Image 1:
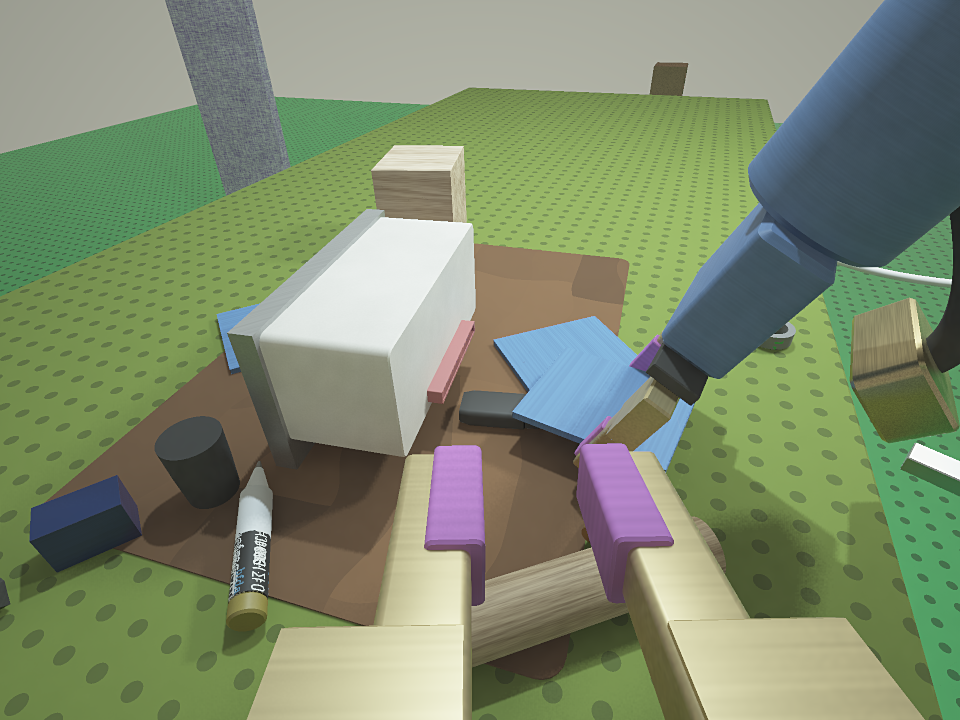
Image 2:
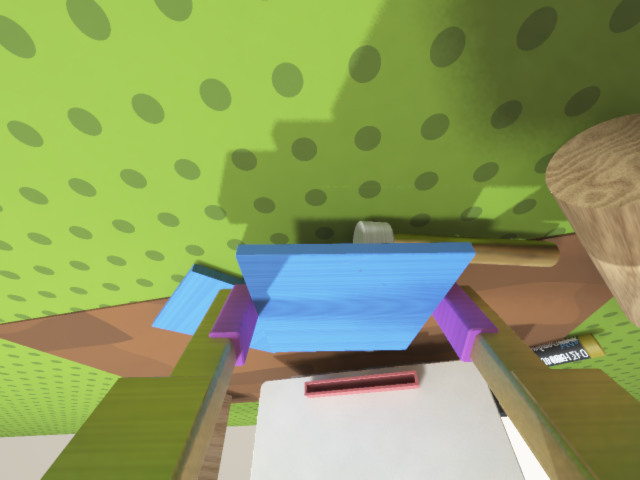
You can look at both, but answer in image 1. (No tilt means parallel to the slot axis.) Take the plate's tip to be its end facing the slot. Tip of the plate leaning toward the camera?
No

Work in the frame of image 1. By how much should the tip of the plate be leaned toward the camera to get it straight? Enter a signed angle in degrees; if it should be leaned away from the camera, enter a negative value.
15°

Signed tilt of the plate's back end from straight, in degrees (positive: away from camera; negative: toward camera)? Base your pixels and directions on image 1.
-15°

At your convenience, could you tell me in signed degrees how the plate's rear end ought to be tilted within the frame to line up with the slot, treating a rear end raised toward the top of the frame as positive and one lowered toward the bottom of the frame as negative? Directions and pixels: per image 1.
+11°

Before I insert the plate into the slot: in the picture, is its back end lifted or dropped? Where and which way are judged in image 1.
Dropped

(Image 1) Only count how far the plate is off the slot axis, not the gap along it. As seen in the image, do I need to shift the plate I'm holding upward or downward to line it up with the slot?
upward

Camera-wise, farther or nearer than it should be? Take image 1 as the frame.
Farther
